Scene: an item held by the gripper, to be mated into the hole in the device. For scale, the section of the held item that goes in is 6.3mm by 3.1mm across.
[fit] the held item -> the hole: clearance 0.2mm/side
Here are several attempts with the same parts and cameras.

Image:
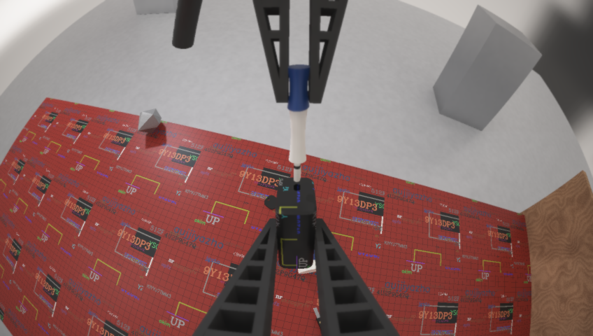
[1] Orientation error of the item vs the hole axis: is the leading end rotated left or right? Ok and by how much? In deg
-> left, 1°
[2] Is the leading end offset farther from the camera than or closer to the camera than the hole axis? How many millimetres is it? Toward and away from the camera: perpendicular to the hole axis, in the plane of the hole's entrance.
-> closer, 5.2 mm
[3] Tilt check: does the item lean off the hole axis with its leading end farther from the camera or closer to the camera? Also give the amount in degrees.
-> farther, 2°
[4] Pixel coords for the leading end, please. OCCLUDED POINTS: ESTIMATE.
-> (297, 178)

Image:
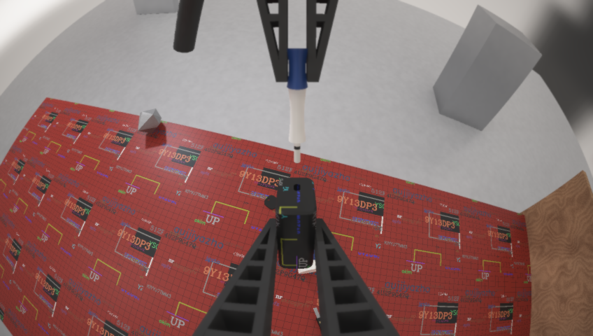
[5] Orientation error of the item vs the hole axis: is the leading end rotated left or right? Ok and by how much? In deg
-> 0°
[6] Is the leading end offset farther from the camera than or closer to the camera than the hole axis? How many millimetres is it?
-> 0.0 mm
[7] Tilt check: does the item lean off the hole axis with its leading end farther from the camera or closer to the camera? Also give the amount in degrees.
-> 0°
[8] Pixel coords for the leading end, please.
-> (297, 160)

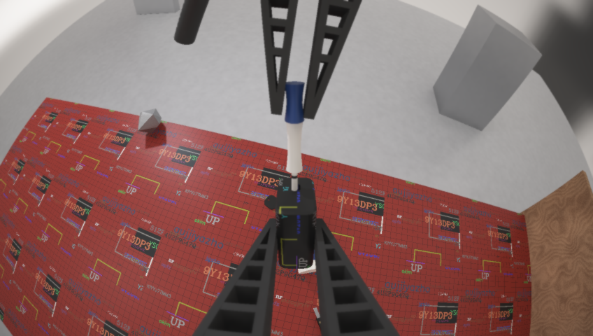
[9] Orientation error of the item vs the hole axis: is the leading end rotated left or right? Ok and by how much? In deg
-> 0°
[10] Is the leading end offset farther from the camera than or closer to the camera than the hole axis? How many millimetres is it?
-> closer, 1.2 mm
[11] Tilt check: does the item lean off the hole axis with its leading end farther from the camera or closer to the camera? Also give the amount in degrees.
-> closer, 4°
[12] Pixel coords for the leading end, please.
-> (294, 188)

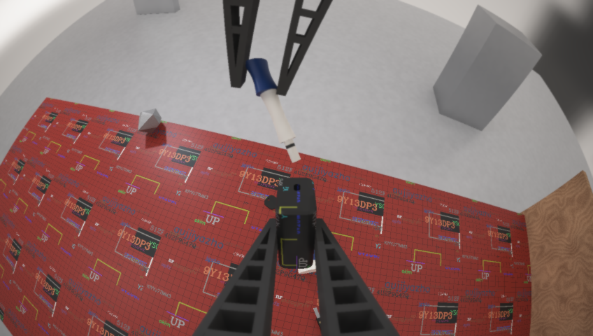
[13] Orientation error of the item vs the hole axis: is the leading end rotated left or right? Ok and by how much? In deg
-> right, 22°
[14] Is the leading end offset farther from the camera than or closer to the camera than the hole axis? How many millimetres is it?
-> closer, 2.7 mm
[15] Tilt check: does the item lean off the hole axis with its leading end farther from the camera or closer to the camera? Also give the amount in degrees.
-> closer, 24°
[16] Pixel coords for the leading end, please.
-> (296, 160)

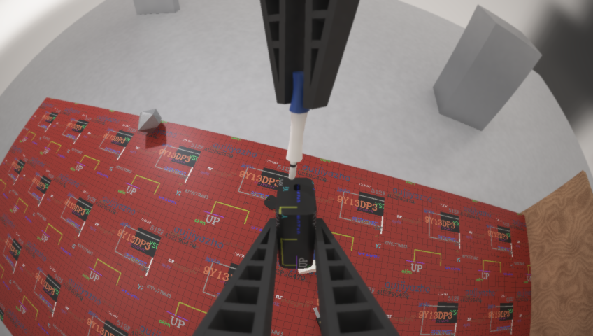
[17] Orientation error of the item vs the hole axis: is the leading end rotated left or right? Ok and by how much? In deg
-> left, 6°
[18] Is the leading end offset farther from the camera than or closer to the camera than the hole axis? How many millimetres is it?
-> farther, 3.0 mm
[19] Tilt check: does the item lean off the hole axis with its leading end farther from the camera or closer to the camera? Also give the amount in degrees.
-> closer, 1°
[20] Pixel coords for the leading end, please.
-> (292, 176)

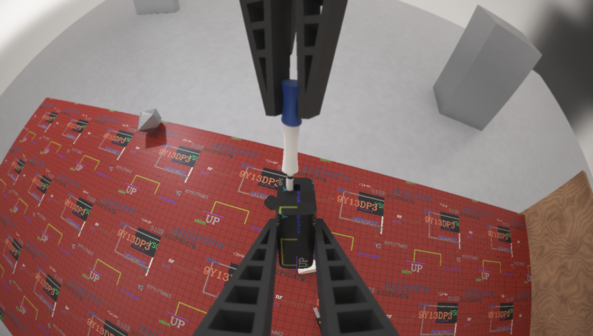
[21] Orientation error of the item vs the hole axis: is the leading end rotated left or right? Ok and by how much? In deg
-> left, 2°
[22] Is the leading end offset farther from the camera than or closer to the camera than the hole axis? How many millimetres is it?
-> closer, 2.0 mm
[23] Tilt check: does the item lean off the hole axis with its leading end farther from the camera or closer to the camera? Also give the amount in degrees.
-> farther, 2°
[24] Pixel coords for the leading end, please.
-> (289, 187)

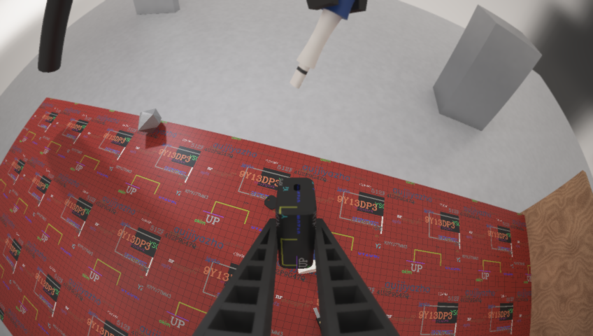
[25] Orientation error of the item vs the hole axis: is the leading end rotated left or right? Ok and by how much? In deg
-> left, 26°
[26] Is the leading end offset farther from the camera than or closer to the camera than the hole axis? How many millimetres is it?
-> farther, 1.5 mm
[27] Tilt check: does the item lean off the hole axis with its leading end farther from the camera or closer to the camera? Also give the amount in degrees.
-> farther, 5°
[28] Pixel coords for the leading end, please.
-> (294, 85)

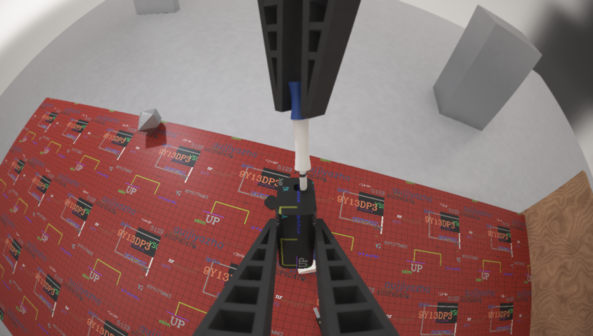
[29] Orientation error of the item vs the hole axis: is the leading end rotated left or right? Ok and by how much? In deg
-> right, 3°
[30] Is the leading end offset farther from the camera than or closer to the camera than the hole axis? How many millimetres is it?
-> closer, 1.5 mm
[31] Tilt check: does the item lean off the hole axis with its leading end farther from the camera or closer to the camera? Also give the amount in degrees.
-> closer, 10°
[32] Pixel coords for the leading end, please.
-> (303, 188)
